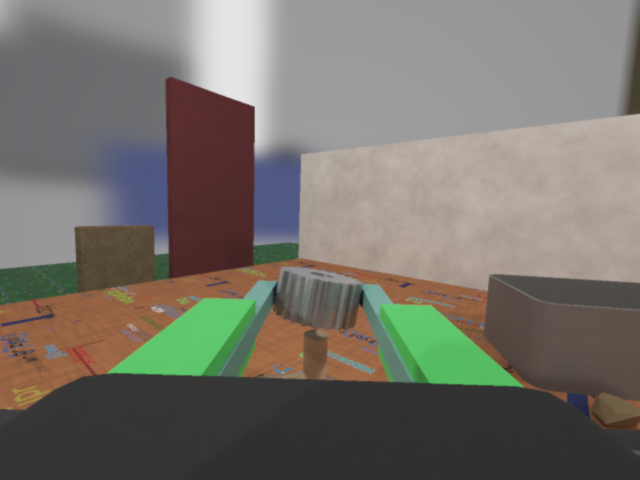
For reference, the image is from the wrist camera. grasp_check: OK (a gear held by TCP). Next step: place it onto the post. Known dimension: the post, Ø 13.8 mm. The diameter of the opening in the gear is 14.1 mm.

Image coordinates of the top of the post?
(315, 334)
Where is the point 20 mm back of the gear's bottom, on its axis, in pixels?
(320, 281)
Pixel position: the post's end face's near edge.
(315, 339)
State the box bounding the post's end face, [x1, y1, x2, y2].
[303, 329, 327, 339]
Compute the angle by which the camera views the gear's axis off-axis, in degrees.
75.6°
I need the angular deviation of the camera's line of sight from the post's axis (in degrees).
66.7°
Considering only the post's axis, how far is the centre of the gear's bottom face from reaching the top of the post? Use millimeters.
11 mm
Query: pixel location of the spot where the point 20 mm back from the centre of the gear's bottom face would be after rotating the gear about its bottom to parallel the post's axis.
(315, 281)
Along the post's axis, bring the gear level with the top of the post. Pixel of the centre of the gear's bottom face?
(313, 334)
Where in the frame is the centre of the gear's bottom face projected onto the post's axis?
(316, 316)
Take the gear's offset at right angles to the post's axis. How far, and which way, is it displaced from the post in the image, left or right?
1 mm left
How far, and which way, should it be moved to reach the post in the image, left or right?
1 mm right
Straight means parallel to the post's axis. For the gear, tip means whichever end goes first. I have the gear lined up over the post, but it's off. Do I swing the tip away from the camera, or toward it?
Away from the camera.
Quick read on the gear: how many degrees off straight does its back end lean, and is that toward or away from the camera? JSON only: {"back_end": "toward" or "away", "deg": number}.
{"back_end": "away", "deg": 5.5}
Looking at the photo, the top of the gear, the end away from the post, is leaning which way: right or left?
right
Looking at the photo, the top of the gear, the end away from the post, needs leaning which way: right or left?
left
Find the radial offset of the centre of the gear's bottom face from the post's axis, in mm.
1 mm
